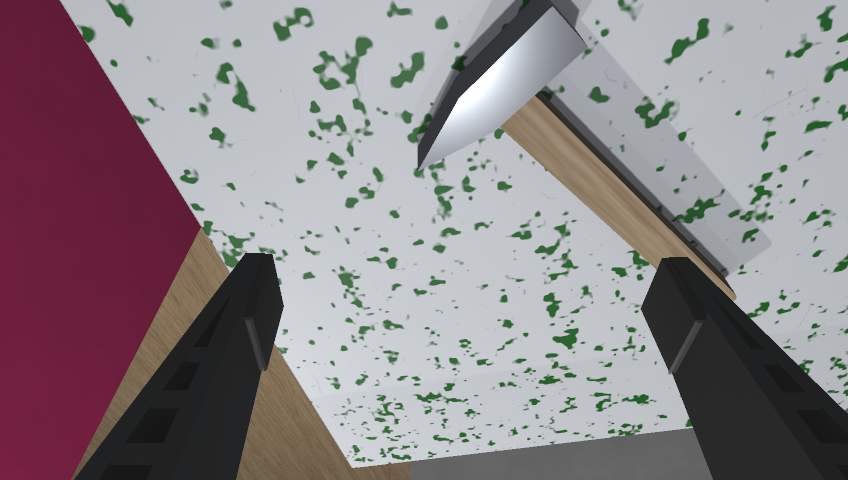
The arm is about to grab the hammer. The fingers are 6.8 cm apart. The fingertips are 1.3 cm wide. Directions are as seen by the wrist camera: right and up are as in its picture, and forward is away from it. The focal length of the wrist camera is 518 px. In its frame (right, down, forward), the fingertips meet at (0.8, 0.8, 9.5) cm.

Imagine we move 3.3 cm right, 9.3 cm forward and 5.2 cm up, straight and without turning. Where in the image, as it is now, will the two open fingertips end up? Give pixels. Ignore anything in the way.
(442, 115) and (629, 118)

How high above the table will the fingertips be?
4.8 cm

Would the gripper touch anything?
No.

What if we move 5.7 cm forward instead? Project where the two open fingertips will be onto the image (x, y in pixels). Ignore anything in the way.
(333, 265) and (565, 267)
